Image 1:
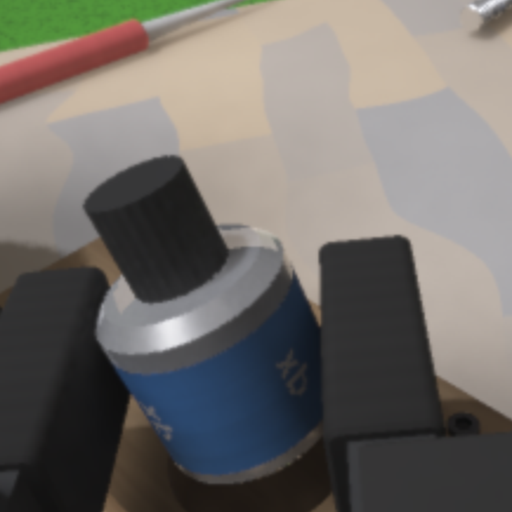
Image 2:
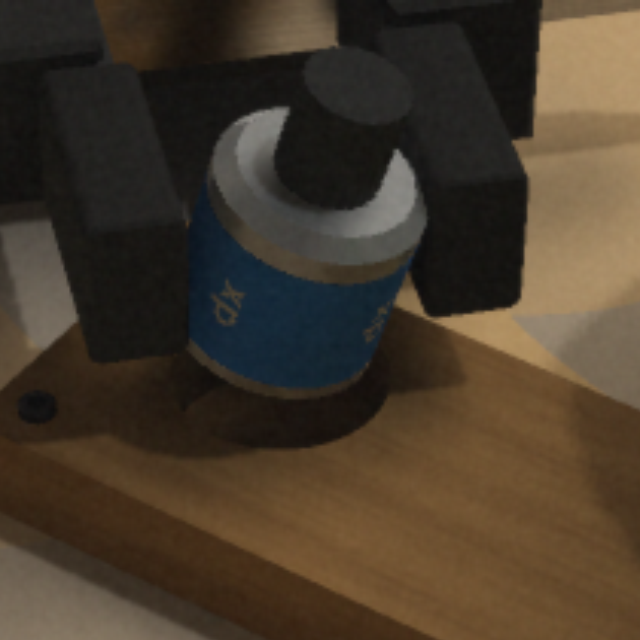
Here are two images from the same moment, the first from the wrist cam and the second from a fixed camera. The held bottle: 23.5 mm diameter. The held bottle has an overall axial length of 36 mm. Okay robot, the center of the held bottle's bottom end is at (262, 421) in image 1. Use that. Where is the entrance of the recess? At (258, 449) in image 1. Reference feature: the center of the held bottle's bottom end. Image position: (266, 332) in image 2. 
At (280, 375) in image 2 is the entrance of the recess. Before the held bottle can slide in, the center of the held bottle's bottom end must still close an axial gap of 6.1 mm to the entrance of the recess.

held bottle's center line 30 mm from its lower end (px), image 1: (159, 230)
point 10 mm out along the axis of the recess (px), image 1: (246, 399)
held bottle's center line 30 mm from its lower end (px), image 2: (342, 129)
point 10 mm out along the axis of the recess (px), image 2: (280, 305)
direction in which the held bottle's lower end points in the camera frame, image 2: [-0.28, 0.61, 0.74]
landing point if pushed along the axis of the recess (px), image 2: (266, 375)
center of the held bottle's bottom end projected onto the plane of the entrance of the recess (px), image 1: (269, 451)

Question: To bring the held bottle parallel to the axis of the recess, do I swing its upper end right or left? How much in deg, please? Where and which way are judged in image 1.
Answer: right, 12°

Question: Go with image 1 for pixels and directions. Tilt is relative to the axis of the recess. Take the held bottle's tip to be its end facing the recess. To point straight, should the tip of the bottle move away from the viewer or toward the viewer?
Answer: away

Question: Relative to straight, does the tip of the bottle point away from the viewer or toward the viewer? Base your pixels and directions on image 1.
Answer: toward
